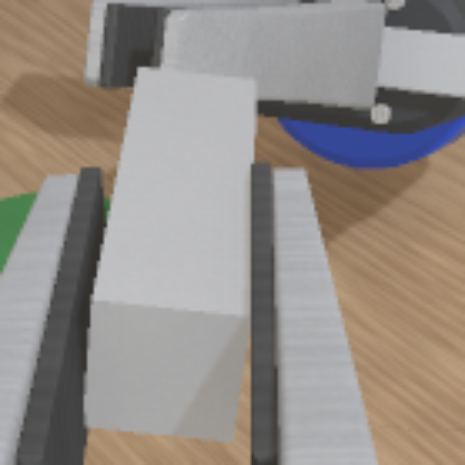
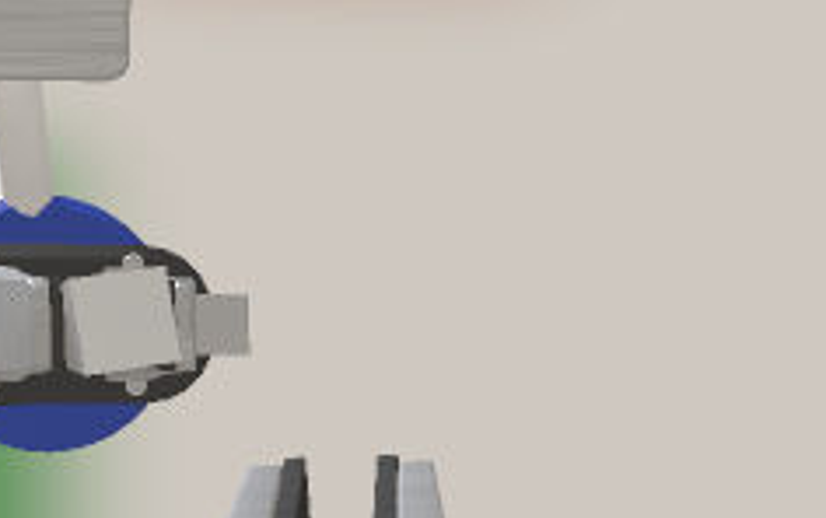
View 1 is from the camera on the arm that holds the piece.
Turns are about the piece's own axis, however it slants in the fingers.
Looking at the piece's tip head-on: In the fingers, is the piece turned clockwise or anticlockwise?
Anticlockwise
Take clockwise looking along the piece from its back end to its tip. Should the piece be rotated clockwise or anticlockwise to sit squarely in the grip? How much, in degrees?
Anticlockwise, 9°
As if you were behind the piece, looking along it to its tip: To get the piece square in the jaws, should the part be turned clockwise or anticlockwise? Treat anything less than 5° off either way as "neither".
Anticlockwise
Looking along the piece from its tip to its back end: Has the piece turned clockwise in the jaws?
No
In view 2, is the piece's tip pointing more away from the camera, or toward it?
Toward
